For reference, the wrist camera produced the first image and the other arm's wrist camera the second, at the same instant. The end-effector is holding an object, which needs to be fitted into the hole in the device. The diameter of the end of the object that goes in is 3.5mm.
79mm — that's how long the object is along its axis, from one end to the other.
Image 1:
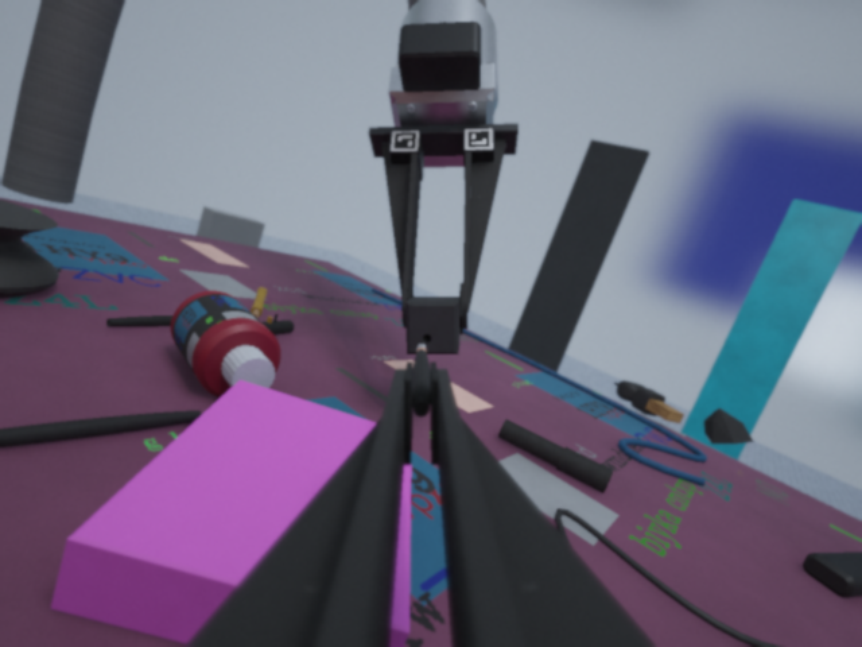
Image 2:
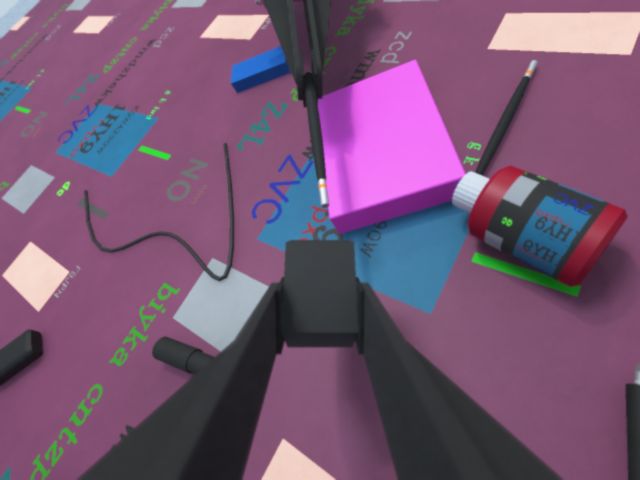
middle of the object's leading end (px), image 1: (421, 348)
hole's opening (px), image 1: (427, 338)
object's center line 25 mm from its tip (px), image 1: (421, 361)
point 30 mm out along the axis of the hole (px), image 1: (419, 351)
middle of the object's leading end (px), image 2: (325, 205)
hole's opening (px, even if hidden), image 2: (325, 257)
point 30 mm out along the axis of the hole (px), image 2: (325, 192)
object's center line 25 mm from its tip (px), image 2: (319, 158)
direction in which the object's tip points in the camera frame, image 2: [0.10, 0.88, -0.46]
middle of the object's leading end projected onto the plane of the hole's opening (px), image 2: (325, 257)
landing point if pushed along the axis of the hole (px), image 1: (427, 338)

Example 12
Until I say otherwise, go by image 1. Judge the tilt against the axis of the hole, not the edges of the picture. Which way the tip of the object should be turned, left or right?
It should be turned to the right.

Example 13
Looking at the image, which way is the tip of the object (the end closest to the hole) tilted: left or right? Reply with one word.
left

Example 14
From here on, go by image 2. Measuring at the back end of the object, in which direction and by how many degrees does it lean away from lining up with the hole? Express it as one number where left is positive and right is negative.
+6°

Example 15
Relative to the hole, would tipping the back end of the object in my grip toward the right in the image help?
Yes
